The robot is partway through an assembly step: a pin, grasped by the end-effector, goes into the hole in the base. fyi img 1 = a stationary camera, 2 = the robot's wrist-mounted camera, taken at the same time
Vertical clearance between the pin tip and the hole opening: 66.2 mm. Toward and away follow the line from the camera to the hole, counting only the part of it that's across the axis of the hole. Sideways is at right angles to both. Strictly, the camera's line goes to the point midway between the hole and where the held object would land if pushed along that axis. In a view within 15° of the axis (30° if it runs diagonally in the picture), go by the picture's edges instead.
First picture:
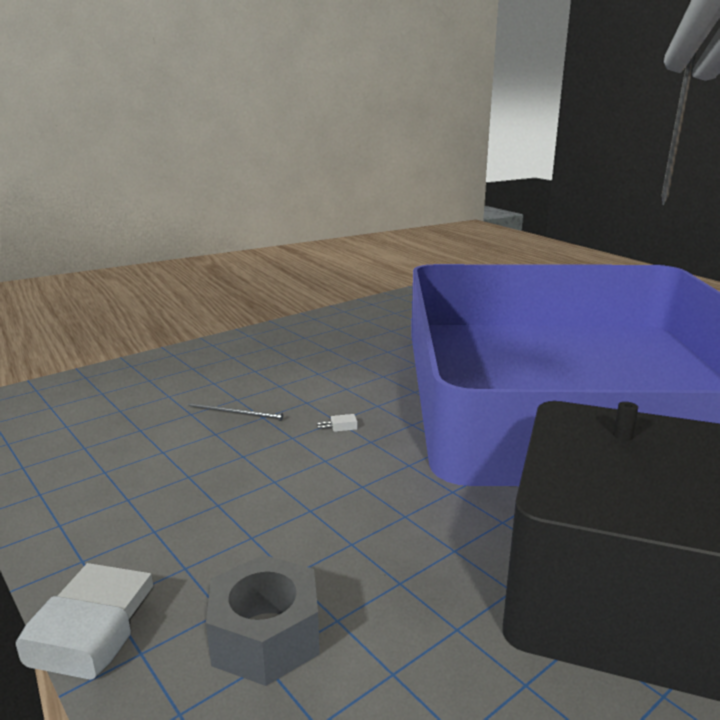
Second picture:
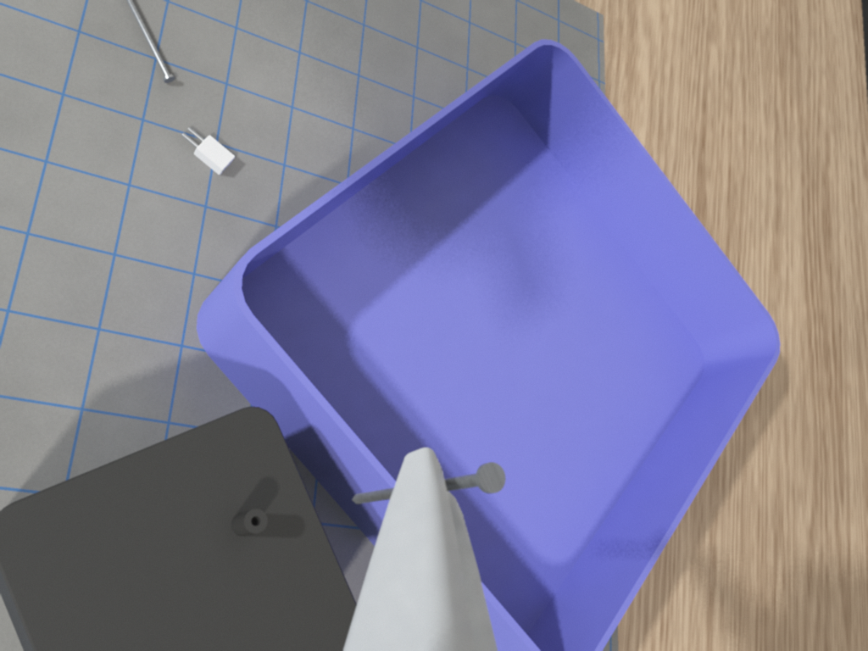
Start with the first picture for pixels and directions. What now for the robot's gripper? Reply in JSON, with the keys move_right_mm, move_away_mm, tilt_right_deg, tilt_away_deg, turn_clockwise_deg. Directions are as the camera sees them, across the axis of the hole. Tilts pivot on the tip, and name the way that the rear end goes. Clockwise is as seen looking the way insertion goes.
{"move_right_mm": -0.1, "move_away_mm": 1.9, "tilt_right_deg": -1, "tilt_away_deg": 4, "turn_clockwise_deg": 0}

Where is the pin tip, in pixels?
(663, 205)

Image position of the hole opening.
(628, 405)

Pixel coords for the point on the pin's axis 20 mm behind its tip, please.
(676, 133)

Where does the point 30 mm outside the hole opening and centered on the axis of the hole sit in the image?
(643, 320)

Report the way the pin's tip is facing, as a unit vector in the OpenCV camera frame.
[0.01, 0.89, 0.45]

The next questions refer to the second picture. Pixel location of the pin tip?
(352, 499)

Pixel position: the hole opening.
(255, 521)

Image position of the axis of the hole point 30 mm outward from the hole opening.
(295, 511)

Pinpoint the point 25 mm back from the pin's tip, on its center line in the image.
(406, 491)

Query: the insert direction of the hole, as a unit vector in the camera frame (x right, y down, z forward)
[-0.49, 0.28, 0.83]

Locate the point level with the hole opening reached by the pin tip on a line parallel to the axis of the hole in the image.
(249, 524)

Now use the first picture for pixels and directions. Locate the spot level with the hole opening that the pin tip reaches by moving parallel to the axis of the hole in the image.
(628, 408)

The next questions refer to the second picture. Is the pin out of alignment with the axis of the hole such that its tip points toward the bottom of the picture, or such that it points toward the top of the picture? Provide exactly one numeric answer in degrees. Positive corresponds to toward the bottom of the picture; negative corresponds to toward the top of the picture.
-1.5

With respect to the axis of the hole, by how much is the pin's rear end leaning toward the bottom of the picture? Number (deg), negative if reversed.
1.5

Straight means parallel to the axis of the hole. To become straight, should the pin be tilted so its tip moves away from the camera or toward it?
It should be tilted so its tip moves toward the camera.
